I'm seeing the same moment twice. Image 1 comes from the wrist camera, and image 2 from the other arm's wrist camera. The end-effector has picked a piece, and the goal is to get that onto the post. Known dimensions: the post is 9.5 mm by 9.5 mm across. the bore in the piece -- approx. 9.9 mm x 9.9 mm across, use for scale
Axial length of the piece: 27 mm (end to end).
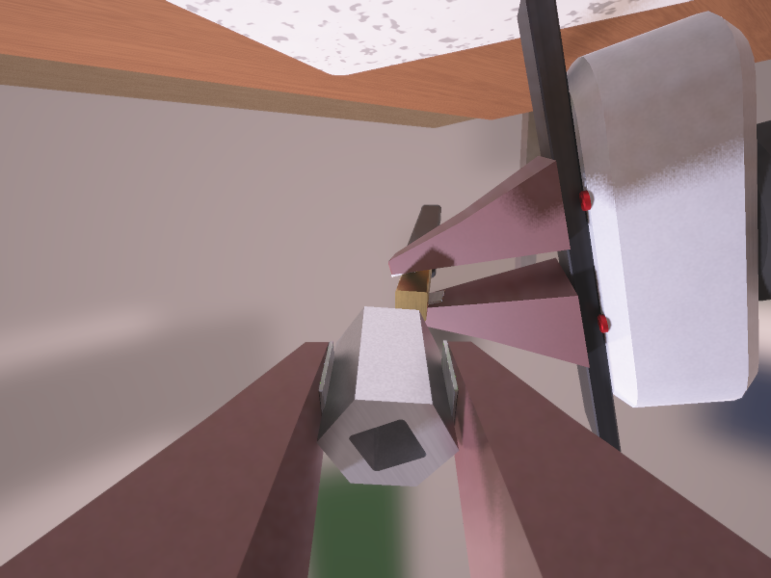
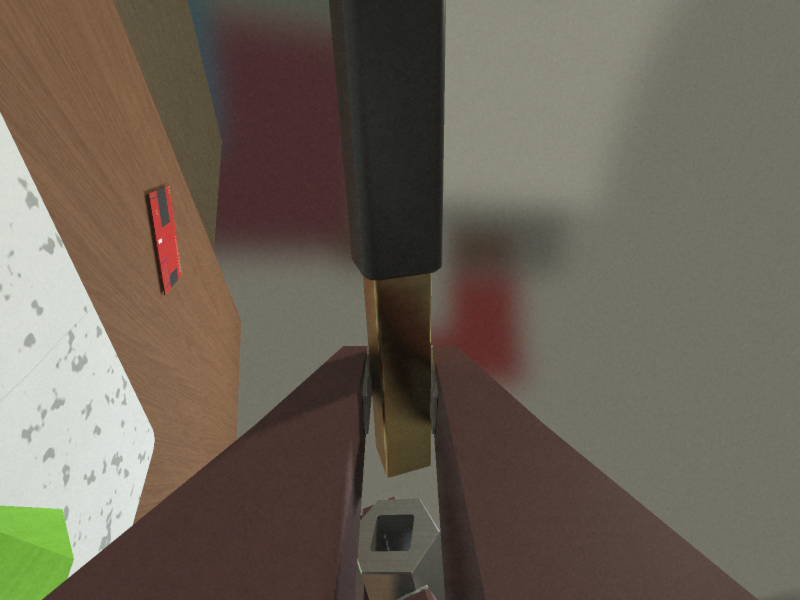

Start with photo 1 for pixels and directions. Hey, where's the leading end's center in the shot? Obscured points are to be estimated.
(387, 345)
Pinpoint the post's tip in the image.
(410, 306)
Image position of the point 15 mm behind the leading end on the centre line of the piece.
(388, 393)
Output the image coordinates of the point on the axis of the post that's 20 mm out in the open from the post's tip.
(403, 339)
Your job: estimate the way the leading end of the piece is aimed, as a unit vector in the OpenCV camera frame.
[0.00, -0.48, 0.88]
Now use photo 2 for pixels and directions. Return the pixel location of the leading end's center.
(392, 532)
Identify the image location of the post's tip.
(402, 454)
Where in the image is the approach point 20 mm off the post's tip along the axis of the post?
(405, 518)
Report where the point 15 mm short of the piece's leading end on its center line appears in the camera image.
(404, 575)
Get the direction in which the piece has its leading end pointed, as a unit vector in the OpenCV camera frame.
[-0.20, -0.93, -0.31]
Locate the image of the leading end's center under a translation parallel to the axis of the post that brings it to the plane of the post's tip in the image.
(387, 447)
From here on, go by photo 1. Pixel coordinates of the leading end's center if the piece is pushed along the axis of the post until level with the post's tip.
(401, 298)
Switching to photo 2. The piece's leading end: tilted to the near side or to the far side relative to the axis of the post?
far side
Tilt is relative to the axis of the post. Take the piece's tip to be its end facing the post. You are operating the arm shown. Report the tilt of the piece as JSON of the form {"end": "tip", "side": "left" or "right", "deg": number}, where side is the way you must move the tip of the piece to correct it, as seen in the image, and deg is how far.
{"end": "tip", "side": "right", "deg": 9}
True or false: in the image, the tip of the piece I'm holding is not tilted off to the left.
False
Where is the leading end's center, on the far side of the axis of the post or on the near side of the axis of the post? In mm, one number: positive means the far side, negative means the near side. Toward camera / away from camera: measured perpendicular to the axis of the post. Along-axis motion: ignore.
2.0
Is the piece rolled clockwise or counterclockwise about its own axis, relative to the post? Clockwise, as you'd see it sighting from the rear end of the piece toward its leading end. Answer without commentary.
counterclockwise
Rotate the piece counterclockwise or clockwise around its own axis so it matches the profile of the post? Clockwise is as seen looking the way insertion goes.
clockwise
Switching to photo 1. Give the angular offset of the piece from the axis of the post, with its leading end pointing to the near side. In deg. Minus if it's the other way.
5
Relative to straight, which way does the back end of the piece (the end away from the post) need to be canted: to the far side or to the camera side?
Camera side
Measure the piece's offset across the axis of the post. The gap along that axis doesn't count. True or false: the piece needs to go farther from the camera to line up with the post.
True
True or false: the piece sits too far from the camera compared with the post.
False
